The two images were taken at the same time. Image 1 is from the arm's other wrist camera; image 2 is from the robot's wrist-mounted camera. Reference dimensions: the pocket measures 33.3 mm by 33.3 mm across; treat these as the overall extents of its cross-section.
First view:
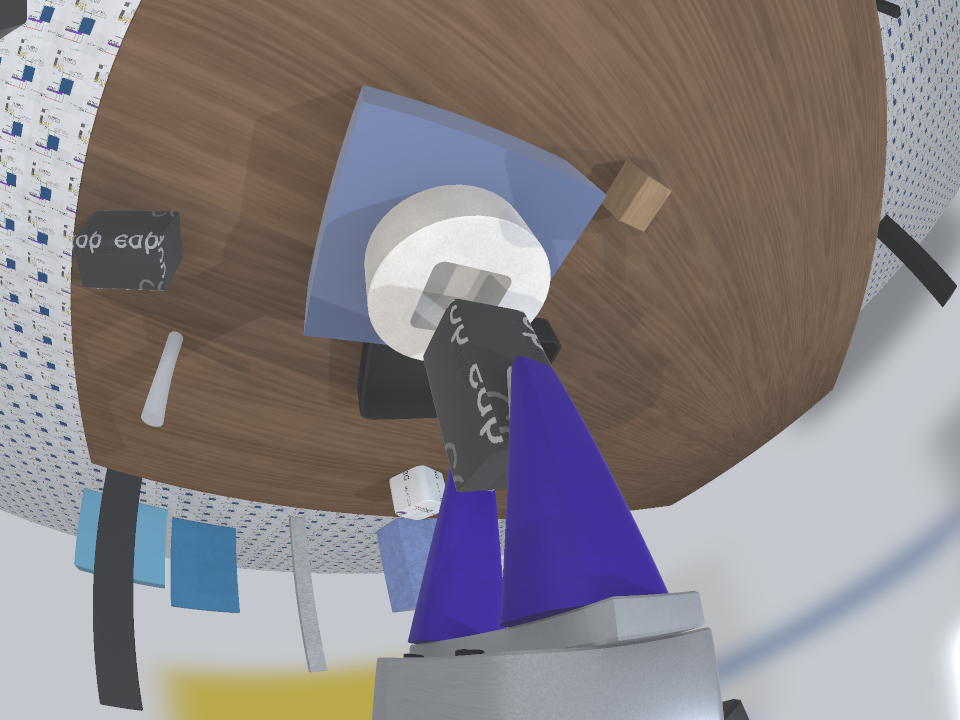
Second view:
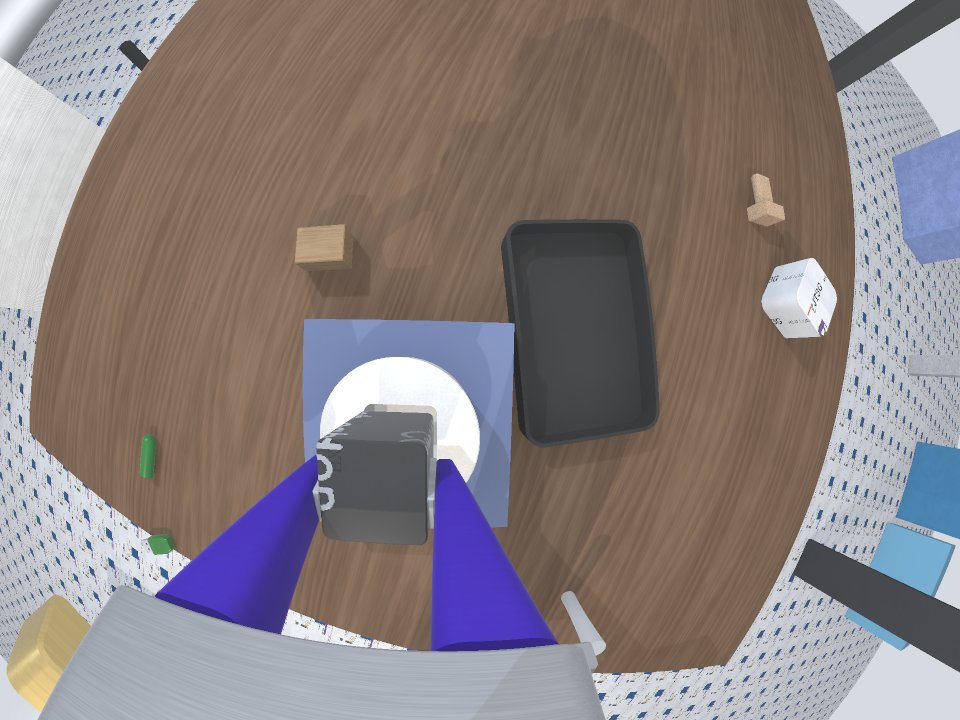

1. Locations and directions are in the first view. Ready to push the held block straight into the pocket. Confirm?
Yes. It's lined up and straight, so push it straight in.
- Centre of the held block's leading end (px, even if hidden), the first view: (473, 335)
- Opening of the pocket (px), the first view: (460, 302)
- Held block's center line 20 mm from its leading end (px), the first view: (488, 377)
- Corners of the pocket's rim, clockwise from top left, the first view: (437, 259), (515, 277), (479, 336), (407, 326)
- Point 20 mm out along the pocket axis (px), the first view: (473, 337)
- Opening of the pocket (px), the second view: (400, 441)
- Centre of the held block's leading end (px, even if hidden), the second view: (396, 448)
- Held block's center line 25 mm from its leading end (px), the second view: (386, 465)
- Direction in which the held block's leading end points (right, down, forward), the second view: [-0.09, -0.01, 1.00]
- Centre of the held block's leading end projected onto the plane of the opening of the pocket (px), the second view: (401, 439)
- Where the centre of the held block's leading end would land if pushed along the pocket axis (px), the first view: (461, 303)
